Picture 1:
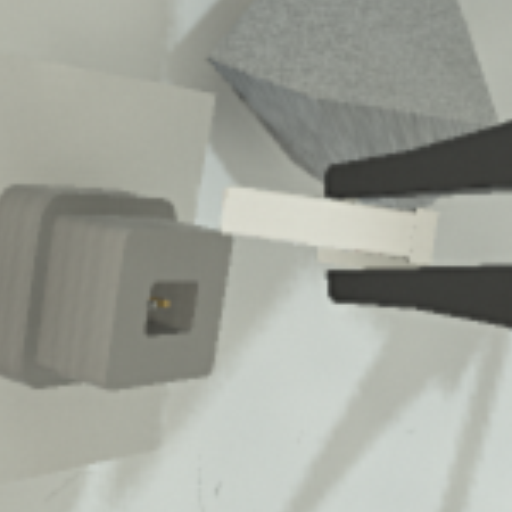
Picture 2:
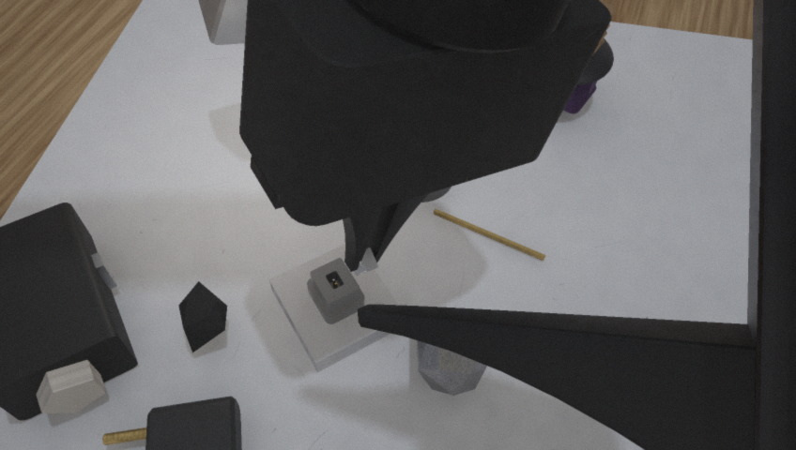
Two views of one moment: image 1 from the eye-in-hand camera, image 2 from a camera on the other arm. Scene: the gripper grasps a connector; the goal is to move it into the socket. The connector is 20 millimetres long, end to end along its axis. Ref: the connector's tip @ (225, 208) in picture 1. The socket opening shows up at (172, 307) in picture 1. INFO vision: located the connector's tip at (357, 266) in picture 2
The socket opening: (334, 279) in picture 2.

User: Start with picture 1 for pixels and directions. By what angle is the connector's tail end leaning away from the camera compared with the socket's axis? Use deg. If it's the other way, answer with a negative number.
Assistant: +27

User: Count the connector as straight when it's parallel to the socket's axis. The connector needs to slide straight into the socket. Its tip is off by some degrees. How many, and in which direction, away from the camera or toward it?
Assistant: 27 degrees, toward the camera.

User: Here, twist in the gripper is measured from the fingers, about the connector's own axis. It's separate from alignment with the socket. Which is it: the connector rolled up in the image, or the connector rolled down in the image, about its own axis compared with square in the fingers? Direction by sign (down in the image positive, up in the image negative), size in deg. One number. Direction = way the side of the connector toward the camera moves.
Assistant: +3
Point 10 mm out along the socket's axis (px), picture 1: (257, 330)
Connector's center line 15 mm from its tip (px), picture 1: (382, 230)
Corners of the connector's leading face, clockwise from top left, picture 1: (224, 184), (233, 186), (227, 231), (218, 233)
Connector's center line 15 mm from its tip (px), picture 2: (365, 261)
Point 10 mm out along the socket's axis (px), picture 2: (333, 267)
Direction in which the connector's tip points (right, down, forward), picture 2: [-0.29, 0.20, 0.94]
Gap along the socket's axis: 3.7 mm
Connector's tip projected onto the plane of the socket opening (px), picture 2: (357, 271)
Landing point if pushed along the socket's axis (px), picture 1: (194, 202)

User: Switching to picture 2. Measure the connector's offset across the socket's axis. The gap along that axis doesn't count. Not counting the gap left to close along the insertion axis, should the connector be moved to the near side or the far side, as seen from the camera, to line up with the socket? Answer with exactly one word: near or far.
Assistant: near

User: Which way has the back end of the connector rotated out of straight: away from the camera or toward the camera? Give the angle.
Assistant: Toward the camera, 24°

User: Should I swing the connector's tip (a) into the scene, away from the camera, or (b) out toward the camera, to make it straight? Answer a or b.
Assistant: b
